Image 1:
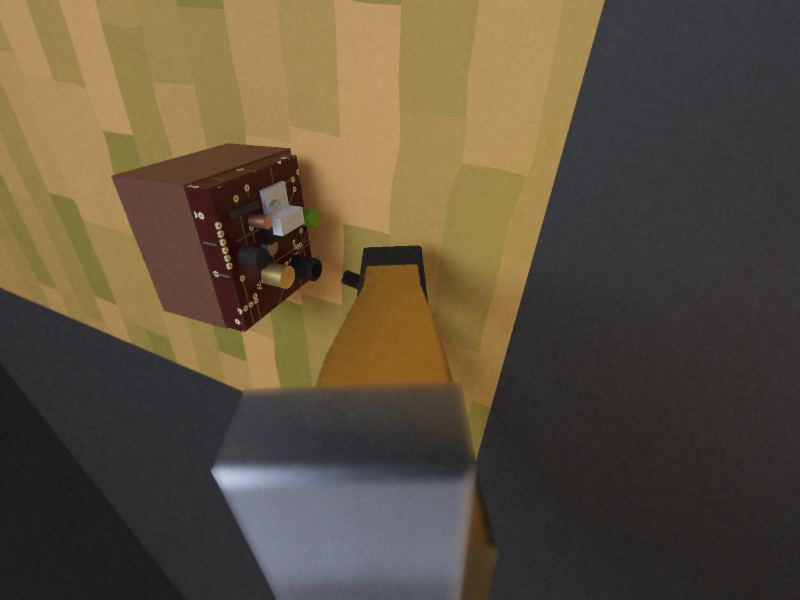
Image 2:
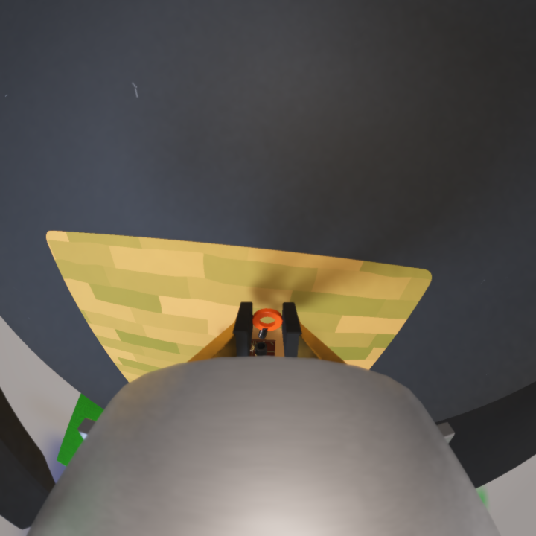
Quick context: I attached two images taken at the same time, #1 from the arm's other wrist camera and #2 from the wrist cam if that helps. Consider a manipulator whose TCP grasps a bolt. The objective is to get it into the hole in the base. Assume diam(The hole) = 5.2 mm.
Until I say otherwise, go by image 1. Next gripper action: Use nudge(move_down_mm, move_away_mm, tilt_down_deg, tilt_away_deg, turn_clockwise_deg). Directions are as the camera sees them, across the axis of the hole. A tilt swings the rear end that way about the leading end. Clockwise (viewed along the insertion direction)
nudge(-0.2, -1.0, -10, -7, 0)

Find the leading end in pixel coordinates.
(344, 276)

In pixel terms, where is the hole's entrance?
(316, 270)

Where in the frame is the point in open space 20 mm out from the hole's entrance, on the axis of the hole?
(370, 281)

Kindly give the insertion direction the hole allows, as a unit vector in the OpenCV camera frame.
[-0.91, -0.20, 0.36]

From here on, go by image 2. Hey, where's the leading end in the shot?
(261, 336)

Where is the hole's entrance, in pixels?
(260, 345)

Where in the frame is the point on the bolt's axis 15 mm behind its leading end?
(267, 321)

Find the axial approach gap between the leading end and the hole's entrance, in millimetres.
10

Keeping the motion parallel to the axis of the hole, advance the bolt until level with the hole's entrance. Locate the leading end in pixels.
(262, 345)

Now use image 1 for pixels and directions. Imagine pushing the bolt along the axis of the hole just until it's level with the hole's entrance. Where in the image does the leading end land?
(317, 271)

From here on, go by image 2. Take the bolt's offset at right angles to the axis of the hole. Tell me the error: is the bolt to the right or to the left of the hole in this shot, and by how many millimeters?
To the right, 1 millimeter

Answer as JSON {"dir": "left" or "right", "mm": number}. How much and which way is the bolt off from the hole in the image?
{"dir": "right", "mm": 1}
